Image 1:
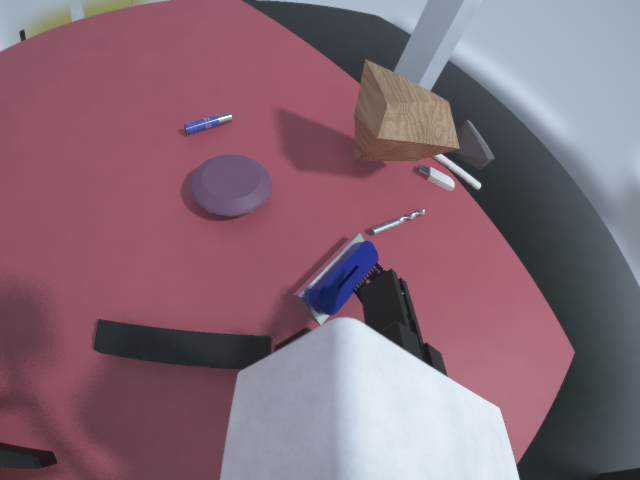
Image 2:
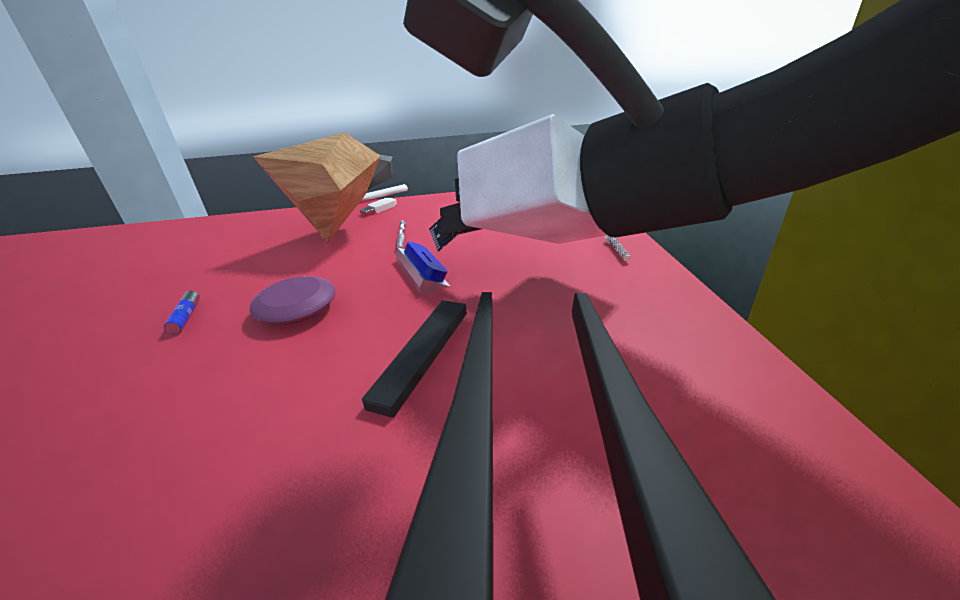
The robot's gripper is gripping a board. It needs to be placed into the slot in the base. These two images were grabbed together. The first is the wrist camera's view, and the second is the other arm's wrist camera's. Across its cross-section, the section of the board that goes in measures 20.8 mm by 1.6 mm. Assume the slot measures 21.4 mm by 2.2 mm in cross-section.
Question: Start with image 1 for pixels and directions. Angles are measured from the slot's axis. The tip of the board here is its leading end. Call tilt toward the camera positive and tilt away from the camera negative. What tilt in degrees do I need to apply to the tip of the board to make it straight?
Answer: +25°
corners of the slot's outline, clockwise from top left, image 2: (420, 251), (423, 251), (432, 262), (429, 261)
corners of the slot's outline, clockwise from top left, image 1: (357, 264), (358, 267), (339, 289), (337, 286)
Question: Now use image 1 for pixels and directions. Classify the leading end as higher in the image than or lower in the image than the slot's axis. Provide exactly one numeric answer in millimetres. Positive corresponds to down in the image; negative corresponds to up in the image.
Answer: +1
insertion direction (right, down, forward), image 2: [-0.41, 0.86, 0.30]
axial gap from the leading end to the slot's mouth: 15 mm
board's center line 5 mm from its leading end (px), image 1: (368, 280)
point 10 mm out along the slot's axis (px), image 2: (431, 245)
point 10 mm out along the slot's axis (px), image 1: (360, 276)
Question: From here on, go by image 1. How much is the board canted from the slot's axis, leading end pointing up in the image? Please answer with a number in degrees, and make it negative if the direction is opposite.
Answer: +24
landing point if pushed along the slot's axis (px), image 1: (347, 277)
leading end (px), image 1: (365, 276)
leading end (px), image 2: (433, 240)
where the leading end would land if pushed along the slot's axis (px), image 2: (426, 257)
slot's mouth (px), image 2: (426, 256)
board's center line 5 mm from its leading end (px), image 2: (437, 236)
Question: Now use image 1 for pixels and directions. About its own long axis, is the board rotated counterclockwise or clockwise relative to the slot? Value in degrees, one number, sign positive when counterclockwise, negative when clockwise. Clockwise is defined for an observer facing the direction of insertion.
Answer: +20
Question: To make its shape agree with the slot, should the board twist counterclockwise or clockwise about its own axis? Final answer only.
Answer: clockwise
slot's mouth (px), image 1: (348, 276)
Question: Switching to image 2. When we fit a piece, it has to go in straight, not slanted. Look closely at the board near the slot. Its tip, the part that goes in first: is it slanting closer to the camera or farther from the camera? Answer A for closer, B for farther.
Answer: B
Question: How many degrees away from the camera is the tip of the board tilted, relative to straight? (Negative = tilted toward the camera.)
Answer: 29°
